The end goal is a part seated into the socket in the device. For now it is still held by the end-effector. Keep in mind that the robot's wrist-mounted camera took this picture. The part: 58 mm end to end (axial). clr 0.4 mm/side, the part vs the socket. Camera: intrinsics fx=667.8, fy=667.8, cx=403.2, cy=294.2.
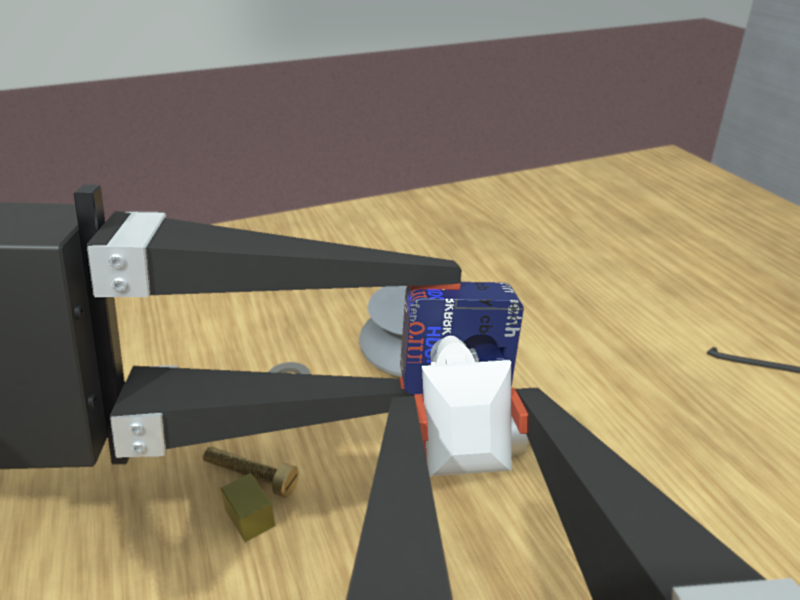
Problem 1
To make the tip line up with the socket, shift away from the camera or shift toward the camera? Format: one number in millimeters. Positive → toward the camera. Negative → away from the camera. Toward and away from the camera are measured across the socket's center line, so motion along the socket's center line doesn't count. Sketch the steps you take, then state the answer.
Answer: Tip at (449, 354), socket at (478, 353)
Gap along the axis ≈ 1.2 mm
Pushed straight in, it lands at (448, 353)
Its miss has a component of 11.0 px toward the camera
Scale that way ≈ 2.33 px/mm
Offset = 11.0 / 2.33 = 4.7 mm
So: -4.7
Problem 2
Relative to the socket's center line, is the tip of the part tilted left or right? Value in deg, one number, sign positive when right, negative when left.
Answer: 0
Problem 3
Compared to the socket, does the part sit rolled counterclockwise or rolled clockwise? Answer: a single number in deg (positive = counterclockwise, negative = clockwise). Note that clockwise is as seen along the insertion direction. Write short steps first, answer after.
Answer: Across its tip, its midline runs from (428, 356) to (470, 353)
Matched to the socket, that would run from (428, 353) to (470, 355)
So it's rolled about 6° counterclockwise
So: 6
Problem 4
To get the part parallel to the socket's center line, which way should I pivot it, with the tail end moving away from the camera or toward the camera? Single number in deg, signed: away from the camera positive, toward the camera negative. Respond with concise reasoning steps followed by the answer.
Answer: If it were straight, the part would be seen about 32° from end-on
It's seen about 22° from end-on
Its tail end leans 32 - 22 = 10° toward the camera, so its tip points away from the camera
So: 10
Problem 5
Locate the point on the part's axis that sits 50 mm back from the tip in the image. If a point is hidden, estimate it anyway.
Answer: (467, 417)
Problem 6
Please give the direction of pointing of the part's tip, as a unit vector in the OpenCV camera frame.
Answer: [-0.04, -0.28, 0.96]
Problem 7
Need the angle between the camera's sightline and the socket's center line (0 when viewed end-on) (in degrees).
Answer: 32°
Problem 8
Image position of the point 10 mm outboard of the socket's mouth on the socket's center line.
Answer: (484, 367)
